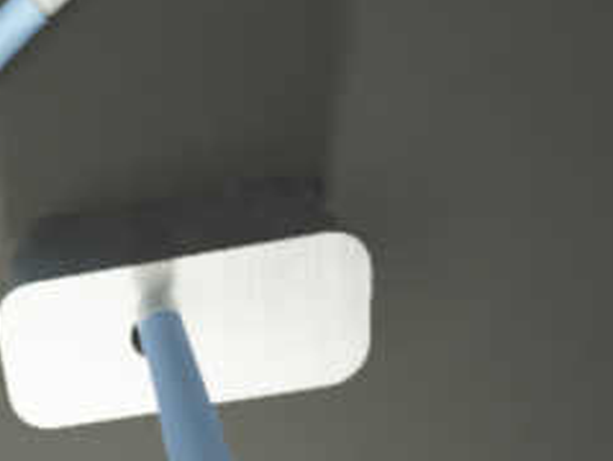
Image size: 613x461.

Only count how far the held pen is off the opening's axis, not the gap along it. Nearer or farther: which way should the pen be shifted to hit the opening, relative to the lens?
Farther
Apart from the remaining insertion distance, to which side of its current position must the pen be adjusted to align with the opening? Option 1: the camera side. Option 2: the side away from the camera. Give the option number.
2
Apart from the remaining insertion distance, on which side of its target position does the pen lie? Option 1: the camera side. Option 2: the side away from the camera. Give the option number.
1
